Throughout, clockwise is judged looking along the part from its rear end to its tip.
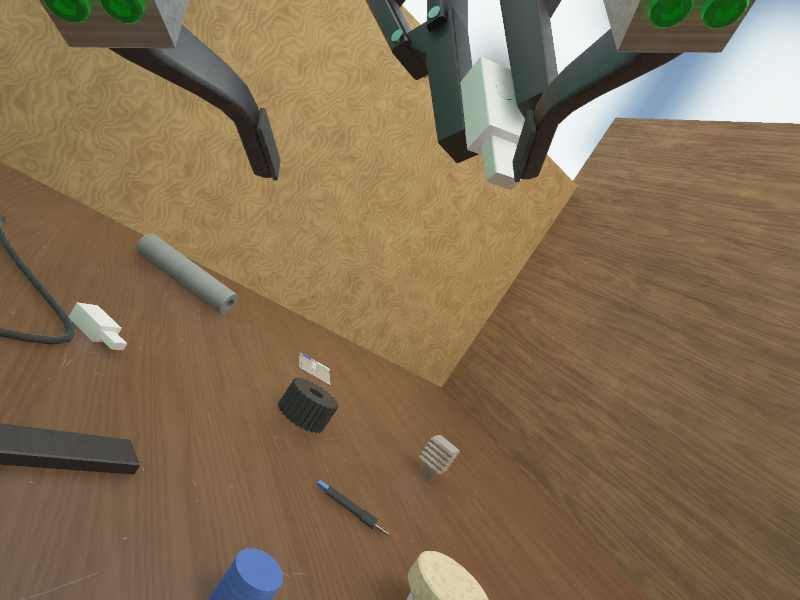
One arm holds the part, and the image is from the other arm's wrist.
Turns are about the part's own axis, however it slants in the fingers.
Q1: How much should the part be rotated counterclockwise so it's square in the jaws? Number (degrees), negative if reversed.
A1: 28
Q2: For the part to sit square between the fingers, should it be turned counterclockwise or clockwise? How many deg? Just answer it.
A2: counterclockwise, 28 deg
